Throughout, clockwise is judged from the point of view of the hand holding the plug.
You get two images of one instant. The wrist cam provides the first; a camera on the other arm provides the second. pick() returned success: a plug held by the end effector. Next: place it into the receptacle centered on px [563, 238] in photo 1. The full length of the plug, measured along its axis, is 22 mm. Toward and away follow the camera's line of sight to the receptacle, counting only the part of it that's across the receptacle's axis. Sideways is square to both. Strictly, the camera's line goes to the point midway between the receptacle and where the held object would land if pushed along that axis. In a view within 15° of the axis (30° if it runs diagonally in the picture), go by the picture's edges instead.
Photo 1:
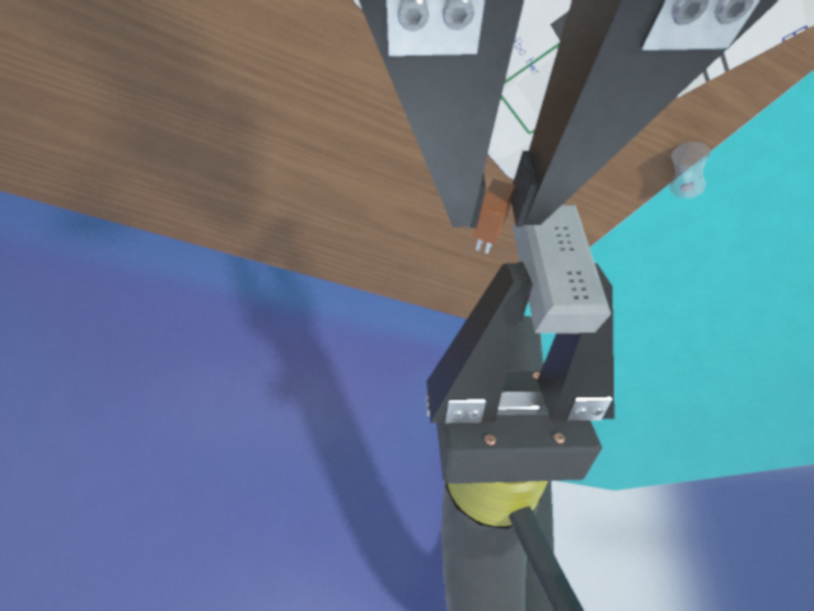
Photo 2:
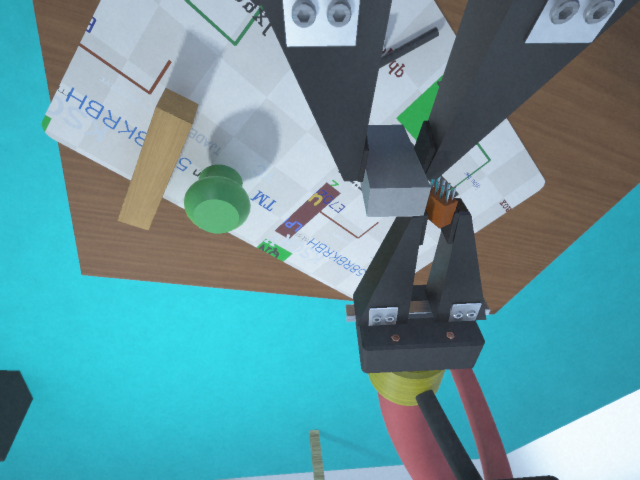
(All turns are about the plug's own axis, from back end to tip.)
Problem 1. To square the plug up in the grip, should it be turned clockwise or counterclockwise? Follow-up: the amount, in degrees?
counterclockwise, 26°
